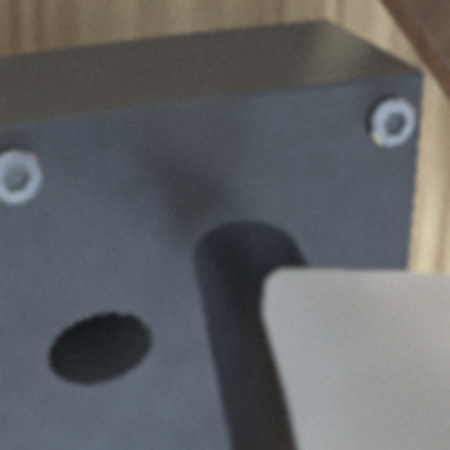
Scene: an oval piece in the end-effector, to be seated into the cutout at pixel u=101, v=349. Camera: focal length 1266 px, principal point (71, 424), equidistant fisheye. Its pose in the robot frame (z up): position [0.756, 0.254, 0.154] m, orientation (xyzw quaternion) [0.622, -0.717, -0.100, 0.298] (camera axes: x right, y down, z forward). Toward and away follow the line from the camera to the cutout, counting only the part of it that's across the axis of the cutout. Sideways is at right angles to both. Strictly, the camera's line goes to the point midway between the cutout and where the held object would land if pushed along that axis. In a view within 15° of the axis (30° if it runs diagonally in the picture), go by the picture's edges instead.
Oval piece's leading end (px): (246, 257)
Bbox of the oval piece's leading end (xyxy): [192, 219, 300, 294]
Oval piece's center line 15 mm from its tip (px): (259, 295)
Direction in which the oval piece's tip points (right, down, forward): [0.03, -0.40, 0.92]
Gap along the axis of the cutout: 4 mm
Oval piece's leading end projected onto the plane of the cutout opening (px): (231, 243)

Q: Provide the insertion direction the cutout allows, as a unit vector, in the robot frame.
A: [0.00, 0.00, -1.00]

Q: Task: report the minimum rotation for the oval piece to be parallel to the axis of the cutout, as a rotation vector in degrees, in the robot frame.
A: [19, -11, 0]

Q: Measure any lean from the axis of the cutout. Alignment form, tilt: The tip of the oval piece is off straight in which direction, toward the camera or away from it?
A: The tip is off straight by 20° away from the camera.

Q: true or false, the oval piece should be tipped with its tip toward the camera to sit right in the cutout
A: true

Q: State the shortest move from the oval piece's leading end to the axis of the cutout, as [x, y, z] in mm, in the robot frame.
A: [-11.2, 17.3, 0.0]

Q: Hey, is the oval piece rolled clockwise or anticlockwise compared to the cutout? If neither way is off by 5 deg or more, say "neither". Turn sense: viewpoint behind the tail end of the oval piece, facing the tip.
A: neither

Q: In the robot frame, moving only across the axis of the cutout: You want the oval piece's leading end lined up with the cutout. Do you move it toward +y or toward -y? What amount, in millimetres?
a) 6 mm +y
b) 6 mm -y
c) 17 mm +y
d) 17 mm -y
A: c

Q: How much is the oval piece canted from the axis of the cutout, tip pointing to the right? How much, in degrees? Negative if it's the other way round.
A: 10
